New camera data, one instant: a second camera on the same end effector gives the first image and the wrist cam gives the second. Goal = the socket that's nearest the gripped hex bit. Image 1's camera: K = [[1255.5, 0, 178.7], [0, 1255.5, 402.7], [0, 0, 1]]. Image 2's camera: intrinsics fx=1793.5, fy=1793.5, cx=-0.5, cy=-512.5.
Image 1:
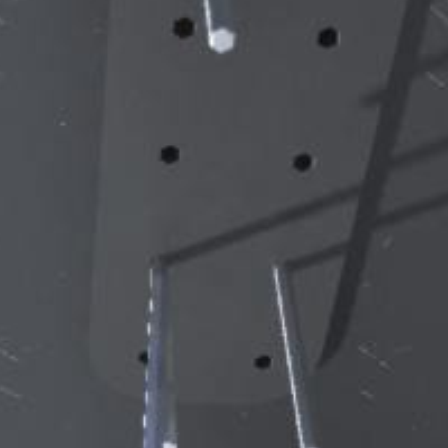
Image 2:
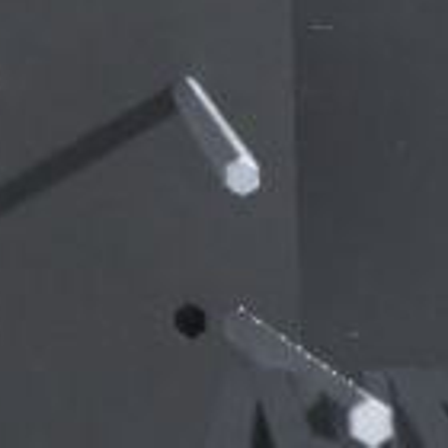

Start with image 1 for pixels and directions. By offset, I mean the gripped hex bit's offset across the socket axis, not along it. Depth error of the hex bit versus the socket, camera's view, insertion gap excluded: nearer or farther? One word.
farther
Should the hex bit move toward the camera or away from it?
toward
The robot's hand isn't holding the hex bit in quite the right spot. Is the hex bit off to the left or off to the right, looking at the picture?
It's off to the left.
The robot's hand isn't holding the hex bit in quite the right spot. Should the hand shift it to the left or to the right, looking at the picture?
It should shift it to the right.
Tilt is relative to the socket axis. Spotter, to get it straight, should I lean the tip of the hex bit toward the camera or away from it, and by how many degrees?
Away from the camera, 7.5°
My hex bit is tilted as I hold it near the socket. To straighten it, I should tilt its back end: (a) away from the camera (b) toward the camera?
b
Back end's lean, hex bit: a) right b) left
b
